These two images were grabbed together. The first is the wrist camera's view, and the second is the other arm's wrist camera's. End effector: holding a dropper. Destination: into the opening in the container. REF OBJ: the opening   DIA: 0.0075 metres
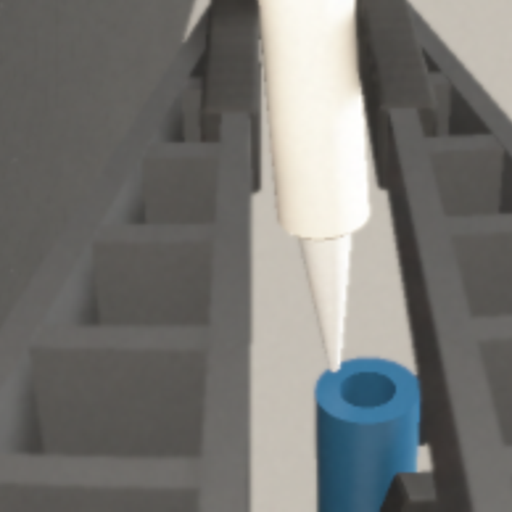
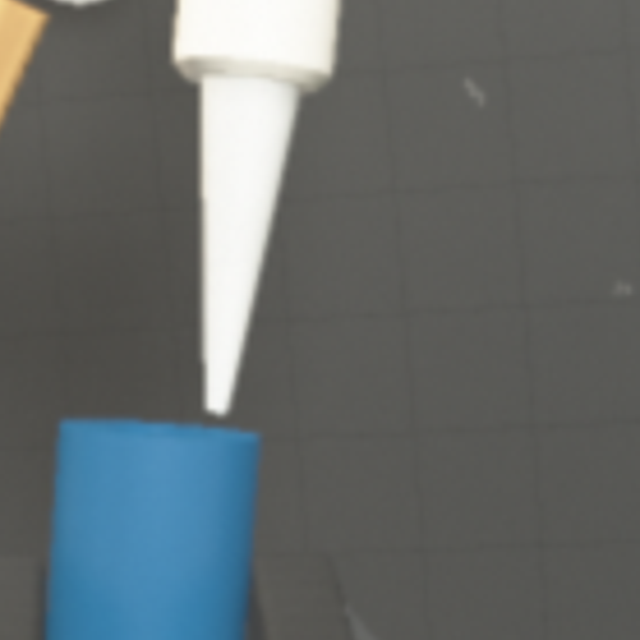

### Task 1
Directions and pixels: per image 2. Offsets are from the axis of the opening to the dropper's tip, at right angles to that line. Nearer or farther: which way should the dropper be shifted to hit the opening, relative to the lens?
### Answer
Nearer

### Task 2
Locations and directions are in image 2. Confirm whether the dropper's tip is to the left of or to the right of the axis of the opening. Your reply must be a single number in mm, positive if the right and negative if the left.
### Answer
3.8

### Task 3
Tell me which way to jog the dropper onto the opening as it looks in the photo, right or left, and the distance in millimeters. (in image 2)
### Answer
Left, 3.8 millimeters
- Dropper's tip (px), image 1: (334, 368)
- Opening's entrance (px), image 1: (367, 389)
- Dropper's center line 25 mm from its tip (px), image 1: (322, 210)
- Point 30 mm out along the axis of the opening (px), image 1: (367, 200)
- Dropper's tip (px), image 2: (216, 410)
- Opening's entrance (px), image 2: (160, 430)
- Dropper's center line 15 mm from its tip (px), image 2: (239, 199)
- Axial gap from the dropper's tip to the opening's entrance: 1.4 mm
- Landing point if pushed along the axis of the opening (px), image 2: (215, 430)
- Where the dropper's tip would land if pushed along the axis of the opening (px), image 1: (334, 376)
